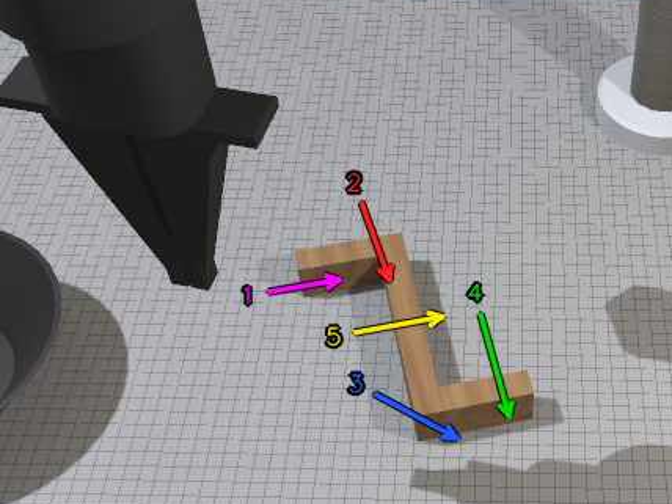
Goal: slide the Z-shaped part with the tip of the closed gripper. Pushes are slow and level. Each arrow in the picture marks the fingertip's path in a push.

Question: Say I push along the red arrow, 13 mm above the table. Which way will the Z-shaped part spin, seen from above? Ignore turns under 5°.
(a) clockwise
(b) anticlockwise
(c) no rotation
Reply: c
